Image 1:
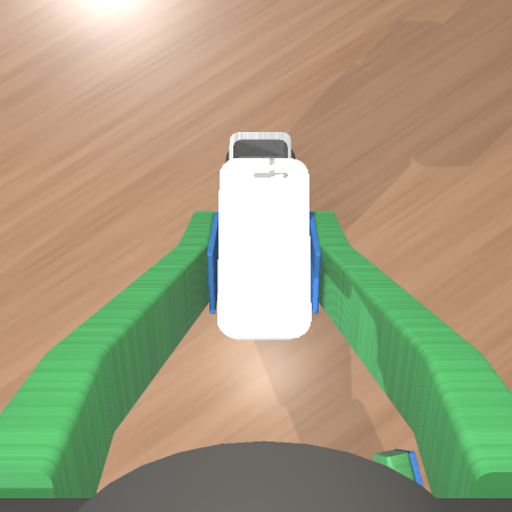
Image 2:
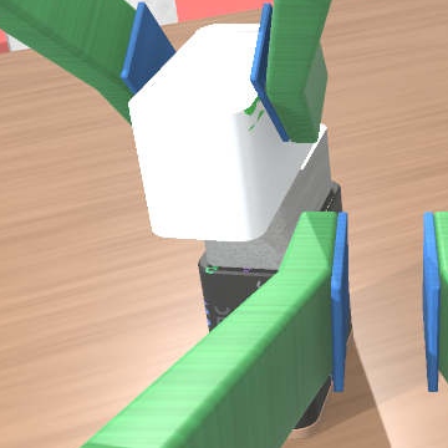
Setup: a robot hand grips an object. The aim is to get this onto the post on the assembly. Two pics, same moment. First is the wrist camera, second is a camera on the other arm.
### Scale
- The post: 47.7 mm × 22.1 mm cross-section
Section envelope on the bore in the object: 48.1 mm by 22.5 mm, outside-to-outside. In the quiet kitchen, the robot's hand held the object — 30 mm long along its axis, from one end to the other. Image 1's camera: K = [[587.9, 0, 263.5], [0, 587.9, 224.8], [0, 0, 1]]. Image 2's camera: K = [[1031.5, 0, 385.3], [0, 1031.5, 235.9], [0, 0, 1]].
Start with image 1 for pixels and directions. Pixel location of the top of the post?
x=260, y=195
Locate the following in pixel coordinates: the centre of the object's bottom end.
x=263, y=260
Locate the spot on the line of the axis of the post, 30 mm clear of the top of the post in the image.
x=259, y=167
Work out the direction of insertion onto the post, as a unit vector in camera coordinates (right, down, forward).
[0.00, 0.23, 0.97]
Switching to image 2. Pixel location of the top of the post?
x=265, y=159
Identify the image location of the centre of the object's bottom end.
x=238, y=183
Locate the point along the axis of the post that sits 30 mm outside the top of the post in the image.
x=252, y=48
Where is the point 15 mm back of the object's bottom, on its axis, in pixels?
x=230, y=125
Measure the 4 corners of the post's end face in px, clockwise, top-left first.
x=252, y=121, x=329, y=123, x=282, y=205, x=193, y=201
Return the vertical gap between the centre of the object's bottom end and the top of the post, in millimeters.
5.4
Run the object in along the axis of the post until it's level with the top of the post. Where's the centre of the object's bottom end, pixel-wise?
x=241, y=203
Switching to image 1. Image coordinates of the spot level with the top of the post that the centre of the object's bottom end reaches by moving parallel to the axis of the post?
x=263, y=263
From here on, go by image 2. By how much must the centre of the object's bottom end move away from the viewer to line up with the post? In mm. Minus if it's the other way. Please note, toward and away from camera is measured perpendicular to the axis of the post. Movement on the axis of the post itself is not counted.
23.0
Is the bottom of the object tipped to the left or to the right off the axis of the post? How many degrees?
0 deg
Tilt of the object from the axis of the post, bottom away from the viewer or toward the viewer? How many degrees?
2 deg away
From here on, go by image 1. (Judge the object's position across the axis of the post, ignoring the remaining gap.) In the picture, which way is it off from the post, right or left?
right
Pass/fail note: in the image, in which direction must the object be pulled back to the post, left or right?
Left
